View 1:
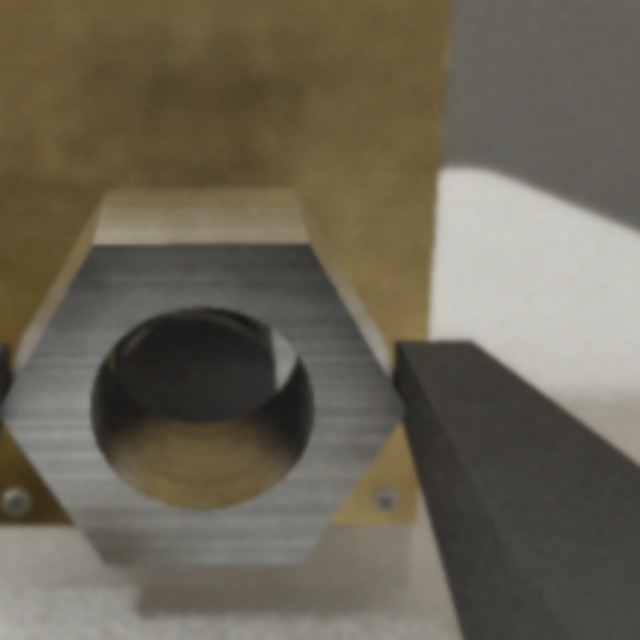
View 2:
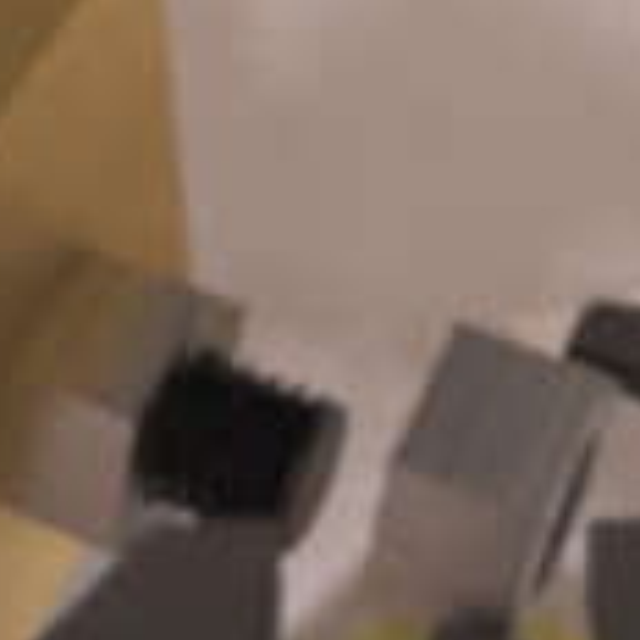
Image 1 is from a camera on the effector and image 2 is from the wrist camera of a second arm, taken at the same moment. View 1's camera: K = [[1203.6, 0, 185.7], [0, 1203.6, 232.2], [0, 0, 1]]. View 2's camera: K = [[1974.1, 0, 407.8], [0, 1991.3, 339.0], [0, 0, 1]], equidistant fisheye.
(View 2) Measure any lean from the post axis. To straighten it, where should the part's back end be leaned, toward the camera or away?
It should be leaned away from the camera.
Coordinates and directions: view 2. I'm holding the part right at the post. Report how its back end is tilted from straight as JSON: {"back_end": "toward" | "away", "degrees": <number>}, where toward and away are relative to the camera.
{"back_end": "toward", "degrees": 2}
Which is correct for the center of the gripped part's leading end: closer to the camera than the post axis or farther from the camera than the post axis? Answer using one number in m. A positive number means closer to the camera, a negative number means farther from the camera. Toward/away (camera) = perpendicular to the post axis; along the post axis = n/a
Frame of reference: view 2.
0.0112
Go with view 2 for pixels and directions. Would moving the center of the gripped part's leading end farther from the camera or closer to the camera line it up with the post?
farther
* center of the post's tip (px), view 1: (195, 389)
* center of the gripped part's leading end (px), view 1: (201, 336)
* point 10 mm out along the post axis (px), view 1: (195, 433)
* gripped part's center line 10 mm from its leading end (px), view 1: (201, 378)
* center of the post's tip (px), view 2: (317, 481)
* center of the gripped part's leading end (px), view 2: (421, 464)
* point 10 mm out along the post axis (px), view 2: (396, 513)
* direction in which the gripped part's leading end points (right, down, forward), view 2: [-0.92, -0.33, 0.21]
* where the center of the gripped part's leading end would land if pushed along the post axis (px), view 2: (319, 423)
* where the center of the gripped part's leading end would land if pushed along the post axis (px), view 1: (200, 289)
